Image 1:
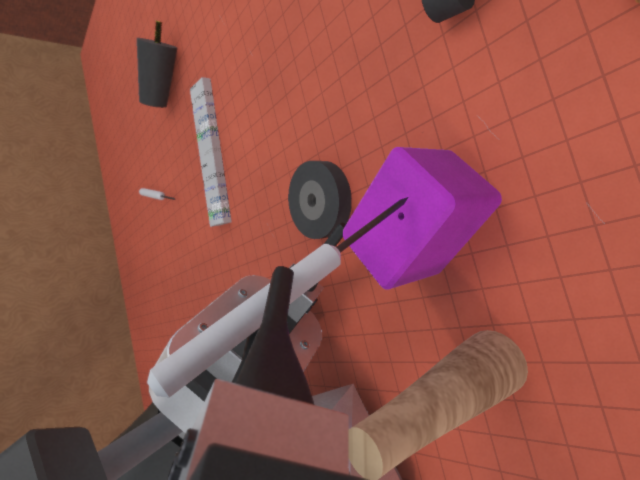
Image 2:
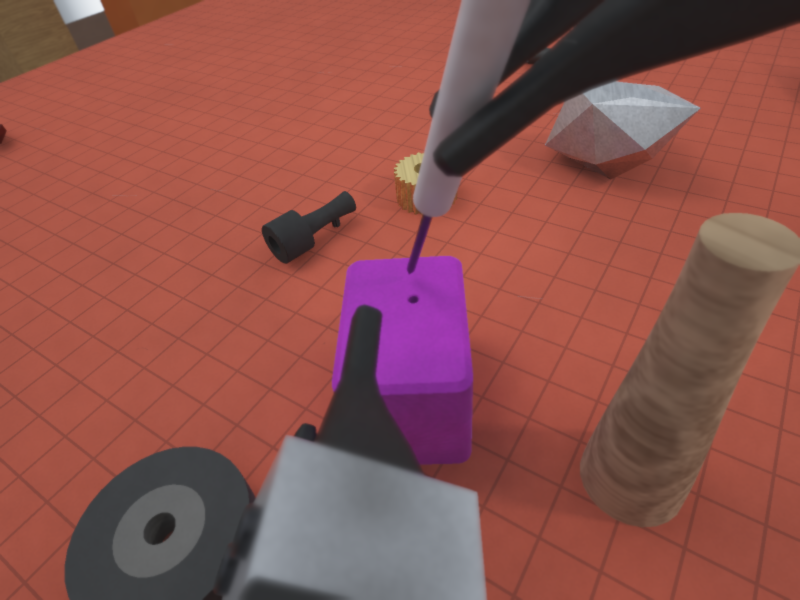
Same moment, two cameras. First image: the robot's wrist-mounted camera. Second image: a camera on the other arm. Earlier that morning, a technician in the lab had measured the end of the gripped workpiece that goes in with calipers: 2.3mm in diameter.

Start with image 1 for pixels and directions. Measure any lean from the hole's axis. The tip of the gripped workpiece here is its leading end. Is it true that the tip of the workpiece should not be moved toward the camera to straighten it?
Yes

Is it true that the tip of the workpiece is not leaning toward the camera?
No

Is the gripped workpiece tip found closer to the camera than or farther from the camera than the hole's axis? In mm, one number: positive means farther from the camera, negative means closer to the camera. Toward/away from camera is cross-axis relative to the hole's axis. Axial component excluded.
-5.1

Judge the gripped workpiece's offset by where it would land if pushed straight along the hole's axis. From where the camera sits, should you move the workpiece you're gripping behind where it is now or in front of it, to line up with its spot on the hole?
Behind

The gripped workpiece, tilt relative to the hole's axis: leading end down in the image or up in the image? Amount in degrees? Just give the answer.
Up, 24 degrees

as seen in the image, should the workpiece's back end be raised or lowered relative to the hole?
it should be raised.
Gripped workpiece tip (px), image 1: (408, 197)
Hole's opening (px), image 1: (400, 216)
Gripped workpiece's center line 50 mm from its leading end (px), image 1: (298, 279)
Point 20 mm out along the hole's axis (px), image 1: (362, 220)
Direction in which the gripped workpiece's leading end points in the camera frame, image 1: [0.72, -0.51, 0.47]
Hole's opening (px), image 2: (413, 298)
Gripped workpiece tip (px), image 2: (409, 274)
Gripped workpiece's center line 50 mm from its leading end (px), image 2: (445, 160)
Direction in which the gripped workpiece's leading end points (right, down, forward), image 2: [-0.11, 0.36, 0.93]
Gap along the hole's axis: 1.5 mm
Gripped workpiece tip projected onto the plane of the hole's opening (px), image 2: (409, 278)
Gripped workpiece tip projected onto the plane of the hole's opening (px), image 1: (410, 197)

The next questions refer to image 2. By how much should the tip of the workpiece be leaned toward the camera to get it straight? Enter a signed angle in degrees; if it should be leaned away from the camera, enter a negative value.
24°

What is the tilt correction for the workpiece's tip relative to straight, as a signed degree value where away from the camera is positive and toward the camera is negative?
-24°
